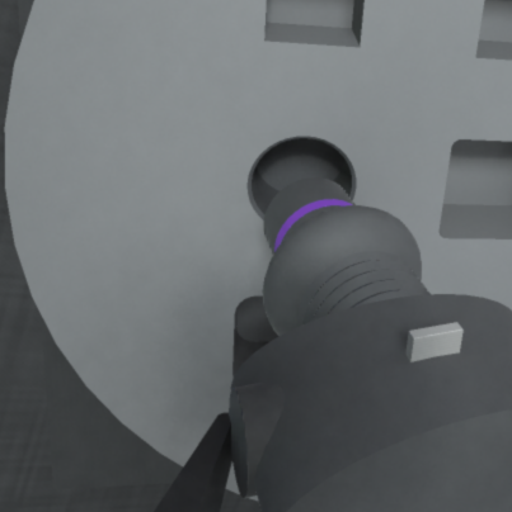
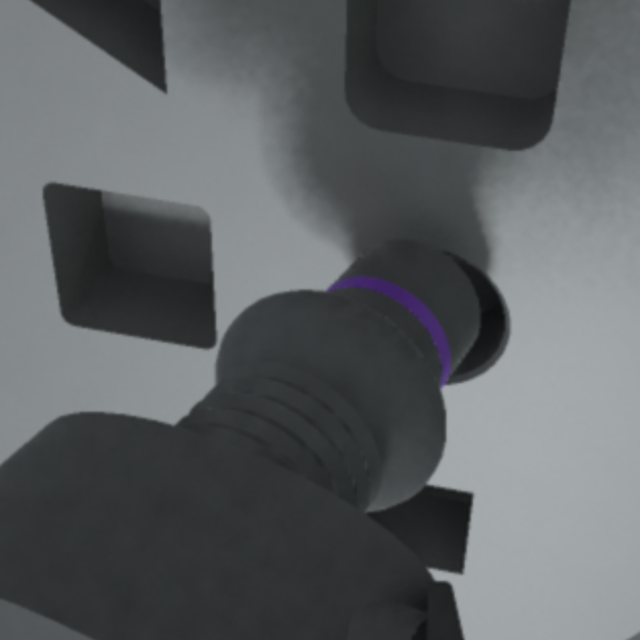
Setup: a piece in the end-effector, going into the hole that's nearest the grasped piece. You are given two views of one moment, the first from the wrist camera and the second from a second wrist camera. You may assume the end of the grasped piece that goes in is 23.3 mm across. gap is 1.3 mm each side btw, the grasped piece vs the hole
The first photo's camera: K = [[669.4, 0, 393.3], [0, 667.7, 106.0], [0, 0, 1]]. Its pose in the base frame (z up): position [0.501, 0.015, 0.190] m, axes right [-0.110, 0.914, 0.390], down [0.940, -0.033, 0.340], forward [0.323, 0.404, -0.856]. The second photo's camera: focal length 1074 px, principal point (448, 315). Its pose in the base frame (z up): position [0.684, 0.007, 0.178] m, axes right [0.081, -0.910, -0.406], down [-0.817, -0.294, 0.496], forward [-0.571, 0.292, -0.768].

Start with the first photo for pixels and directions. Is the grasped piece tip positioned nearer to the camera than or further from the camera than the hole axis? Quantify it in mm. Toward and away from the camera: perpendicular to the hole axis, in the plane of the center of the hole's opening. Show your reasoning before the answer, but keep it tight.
The first photo: tip at (307, 217), hole at (302, 186)
The second photo: tip at (417, 300), hole at (429, 319)
Let g be the gap along the axis, d the offset away from the first photo's camera, and s the offset to the right in the first photo
s ≈ 0.7 mm
In the first photo it looks 8.0 mm out along the axis: 0.45 g + 0.89 d = 8.0
In the second photo it looks -2.3 mm out along the axis: 0.59 g - 0.77 d + 0.27 s = -2.3
Solving: g = 4.5 mm, d = 6.7 mm
Final answer: Further, 6.7 mm
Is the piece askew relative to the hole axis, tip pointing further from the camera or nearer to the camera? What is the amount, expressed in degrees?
Nearer, 1 degree
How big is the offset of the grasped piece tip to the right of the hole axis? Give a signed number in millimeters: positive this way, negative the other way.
0.7
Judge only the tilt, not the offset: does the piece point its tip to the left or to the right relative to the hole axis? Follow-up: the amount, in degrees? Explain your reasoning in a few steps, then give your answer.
Tip at (307, 217)
50 mm back along its center line: (379, 340)
If it were straight, that would be at (318, 348)
The difference has a component of 61.4 px to the right
At about 5.31 px/mm, that's 61.4 / 5.31 = 11.6 mm
Its tail end leans asin(11.6 / 50) = 13° that way, so its tip points to the left
Final answer: Left, 13 degrees
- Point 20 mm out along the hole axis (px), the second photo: (404, 391)
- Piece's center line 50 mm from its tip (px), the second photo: (252, 494)
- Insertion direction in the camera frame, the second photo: [0.18, -0.55, 0.82]
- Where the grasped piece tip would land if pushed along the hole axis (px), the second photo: (422, 285)
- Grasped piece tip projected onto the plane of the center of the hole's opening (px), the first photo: (307, 208)
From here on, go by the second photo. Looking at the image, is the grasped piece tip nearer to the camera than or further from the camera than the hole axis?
Nearer
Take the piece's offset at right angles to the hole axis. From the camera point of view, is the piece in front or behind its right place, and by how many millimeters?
In front, 6.1 mm
